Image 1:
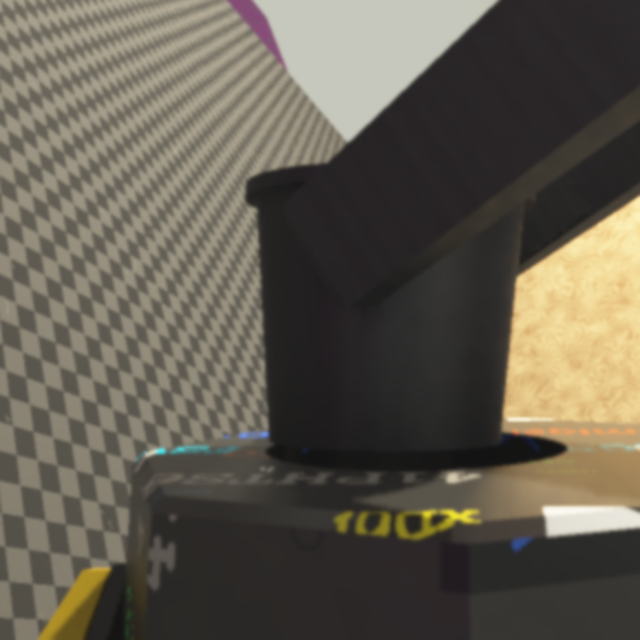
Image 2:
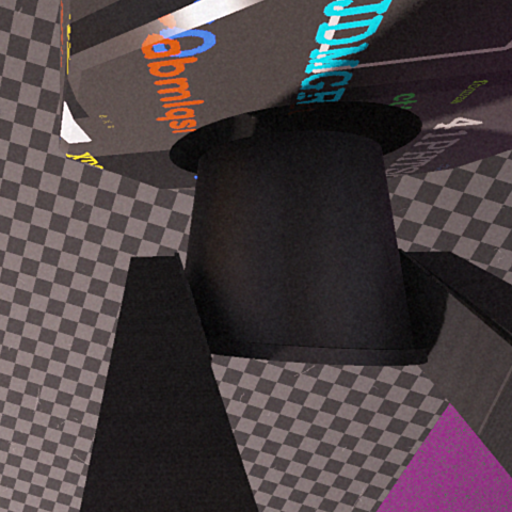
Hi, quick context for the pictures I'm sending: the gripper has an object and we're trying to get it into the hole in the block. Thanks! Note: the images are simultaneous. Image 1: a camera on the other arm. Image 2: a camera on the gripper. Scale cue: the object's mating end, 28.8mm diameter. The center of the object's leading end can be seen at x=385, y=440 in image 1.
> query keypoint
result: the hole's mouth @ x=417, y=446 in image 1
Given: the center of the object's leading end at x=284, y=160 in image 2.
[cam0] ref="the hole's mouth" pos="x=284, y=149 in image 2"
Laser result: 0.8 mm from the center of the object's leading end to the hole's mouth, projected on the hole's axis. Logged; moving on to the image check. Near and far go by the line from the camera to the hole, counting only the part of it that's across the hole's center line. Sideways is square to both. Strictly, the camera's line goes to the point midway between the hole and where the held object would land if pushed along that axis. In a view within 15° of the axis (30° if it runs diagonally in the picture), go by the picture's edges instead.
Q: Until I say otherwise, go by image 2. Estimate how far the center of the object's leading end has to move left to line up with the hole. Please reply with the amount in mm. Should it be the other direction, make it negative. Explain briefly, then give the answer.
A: Leading end at x=284, y=160, hole at x=284, y=149
Gap along the axis ≈ 0.8 mm
Pushed straight in, it lands at x=284, y=156
Its miss has a component of 1.0 px left
Scale that way ≈ 6.43 px/mm
Offset = 1.0 / 6.43 = 0.2 mm
Final answer: -0.2
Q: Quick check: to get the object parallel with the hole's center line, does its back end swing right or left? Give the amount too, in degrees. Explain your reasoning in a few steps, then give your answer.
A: Leading end at x=284, y=160
30 mm back along its center line: x=285, y=339
If it were straight, that would be at x=294, y=339
The difference has a component of 8.7 px left
At about 6.56 px/mm, that's 8.7 / 6.56 = 1.3 mm
Its back end leans asin(1.3 / 30) = 2° that way, so its leading end points right
Final answer: 2° right
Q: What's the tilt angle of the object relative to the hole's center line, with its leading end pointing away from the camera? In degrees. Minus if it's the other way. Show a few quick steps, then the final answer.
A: If it were straight, the object would be seen about 74° from end-on
It's seen about 73° from end-on
Its back end leans 74 - 73 = 1° toward the camera, so its leading end points away from the camera
Final answer: 1
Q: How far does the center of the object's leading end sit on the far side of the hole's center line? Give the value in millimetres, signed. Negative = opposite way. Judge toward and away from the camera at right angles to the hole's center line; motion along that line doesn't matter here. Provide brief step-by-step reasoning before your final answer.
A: Image 2: leading end at x=284, y=160, hole at x=284, y=149
Image 1: leading end at x=385, y=440, hole at x=417, y=446
Let g be the gap along the axis, d the offset away from image 2's camera, and s the offset to the right in image 2
s ≈ -0.1 mm
In image 2 it looks 2.0 mm out along the axis: 0.96 g + 0.29 d = 2.0
In image 1 it looks -4.0 mm across the axis (right is positive): -1.0 d + 0.06 s = -4.0
Solving: g = 0.9 mm, d = 4.0 mm
Final answer: 4.0
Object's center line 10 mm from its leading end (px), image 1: x=387, y=357
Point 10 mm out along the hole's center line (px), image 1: x=417, y=364
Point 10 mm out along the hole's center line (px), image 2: x=288, y=209
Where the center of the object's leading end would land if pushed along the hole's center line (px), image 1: x=385, y=447
